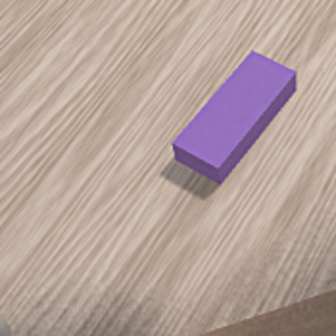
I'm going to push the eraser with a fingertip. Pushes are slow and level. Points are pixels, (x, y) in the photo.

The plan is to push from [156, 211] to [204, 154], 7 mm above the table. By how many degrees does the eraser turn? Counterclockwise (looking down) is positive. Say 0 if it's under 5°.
0
